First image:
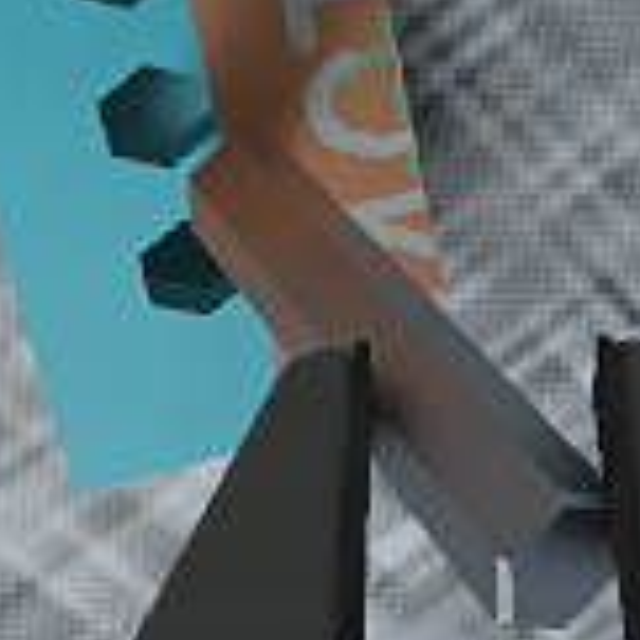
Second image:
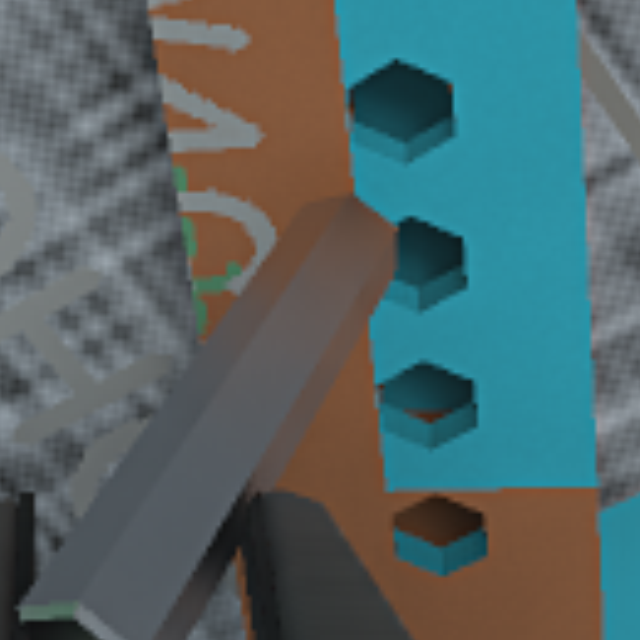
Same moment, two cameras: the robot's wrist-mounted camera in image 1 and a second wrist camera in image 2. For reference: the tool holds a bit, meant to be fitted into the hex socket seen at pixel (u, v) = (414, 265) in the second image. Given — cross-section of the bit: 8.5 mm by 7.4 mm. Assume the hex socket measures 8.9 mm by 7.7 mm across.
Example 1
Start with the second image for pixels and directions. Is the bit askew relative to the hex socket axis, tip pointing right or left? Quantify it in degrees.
Right, 19°
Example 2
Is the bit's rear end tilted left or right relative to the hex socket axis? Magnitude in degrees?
Left, 19°
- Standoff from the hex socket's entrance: 3.3 mm
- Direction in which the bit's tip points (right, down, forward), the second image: [0.44, -0.39, 0.81]
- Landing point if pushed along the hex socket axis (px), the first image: [233, 160]
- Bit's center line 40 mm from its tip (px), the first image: [535, 530]
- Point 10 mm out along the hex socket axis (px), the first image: [160, 194]
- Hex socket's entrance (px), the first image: [157, 117]
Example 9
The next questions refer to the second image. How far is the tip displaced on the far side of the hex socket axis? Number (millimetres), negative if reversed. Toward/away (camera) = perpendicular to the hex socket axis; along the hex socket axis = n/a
-4.5
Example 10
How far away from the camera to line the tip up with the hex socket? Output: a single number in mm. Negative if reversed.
4.5
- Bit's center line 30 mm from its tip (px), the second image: [180, 503]
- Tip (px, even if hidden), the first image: [236, 184]
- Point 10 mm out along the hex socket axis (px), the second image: [418, 342]
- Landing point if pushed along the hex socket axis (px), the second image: [351, 213]
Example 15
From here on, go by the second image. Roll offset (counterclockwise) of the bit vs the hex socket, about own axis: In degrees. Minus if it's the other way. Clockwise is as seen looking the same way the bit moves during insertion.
-8
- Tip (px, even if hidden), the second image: [350, 236]
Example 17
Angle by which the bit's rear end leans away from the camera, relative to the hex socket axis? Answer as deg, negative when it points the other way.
1
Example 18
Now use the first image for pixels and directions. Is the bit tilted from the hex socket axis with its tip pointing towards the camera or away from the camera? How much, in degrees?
Away, 3°
